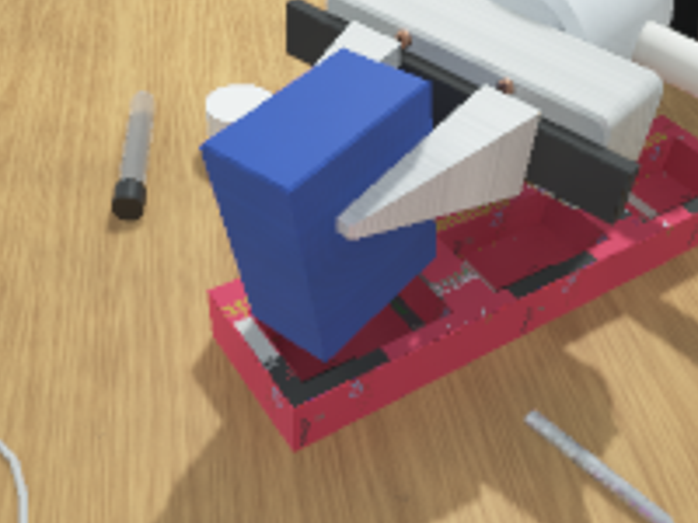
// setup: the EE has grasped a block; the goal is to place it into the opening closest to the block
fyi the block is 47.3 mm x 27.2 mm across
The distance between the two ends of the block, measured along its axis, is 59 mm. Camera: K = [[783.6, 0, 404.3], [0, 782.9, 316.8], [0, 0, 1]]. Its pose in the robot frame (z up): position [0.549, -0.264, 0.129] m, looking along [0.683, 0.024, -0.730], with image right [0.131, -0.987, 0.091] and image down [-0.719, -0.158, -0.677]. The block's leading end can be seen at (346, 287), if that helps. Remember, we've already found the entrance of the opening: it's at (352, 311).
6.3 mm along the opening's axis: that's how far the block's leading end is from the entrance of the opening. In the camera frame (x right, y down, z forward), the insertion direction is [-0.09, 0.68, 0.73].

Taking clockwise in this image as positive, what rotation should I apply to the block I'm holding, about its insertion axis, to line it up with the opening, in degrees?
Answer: +16°
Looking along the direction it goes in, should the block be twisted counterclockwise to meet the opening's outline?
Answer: No.
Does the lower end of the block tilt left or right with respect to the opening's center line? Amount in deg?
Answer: Right, 8°
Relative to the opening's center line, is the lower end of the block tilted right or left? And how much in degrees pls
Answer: Right, 8°
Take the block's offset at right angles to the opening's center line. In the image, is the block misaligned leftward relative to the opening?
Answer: Yes
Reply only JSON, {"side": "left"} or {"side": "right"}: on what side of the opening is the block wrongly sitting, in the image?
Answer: {"side": "left"}
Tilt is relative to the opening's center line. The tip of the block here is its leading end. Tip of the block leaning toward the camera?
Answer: No
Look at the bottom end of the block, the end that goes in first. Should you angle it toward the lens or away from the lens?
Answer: toward
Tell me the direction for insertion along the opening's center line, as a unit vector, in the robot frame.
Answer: [0.00, 0.00, -1.00]
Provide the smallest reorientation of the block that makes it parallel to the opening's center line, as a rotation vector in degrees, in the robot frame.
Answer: [8, 4, 0]
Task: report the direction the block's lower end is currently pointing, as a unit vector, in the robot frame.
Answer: [0.07, -0.14, -0.99]
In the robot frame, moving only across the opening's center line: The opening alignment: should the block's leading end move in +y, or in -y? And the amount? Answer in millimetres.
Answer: -y, 3 mm
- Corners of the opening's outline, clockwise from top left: (248, 310), (395, 250), (454, 312), (302, 383)
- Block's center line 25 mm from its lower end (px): (336, 221)
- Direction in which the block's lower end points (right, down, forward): [0.05, 0.64, 0.77]
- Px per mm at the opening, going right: 3.5
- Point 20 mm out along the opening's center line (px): (356, 260)
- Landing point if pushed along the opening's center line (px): (346, 302)
